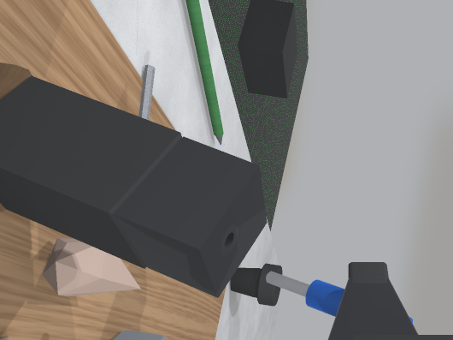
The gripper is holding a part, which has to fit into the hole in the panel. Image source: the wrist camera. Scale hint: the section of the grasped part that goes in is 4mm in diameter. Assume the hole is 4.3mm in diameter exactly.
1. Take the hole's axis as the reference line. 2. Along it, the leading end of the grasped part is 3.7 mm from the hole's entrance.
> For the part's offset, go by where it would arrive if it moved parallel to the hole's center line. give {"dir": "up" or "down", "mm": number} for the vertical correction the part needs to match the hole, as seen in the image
{"dir": "up", "mm": 5.3}

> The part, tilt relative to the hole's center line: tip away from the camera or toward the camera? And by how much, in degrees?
19° away

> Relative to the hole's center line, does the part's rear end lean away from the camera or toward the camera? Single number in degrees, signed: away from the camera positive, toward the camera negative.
-19

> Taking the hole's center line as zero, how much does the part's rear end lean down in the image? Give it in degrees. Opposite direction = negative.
-2

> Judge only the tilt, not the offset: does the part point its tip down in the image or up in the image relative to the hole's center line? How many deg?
2° down

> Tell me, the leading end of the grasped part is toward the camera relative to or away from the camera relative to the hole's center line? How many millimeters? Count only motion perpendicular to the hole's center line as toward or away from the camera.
32.3 mm away

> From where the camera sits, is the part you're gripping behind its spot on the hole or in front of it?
Behind
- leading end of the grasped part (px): (268,276)
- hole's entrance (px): (229,240)
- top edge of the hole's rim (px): (232,232)
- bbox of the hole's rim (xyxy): [224, 232, 233, 248]
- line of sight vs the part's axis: 55°
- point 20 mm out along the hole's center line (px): (300,269)
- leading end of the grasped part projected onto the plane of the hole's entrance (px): (258,272)
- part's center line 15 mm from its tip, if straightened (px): (310,293)
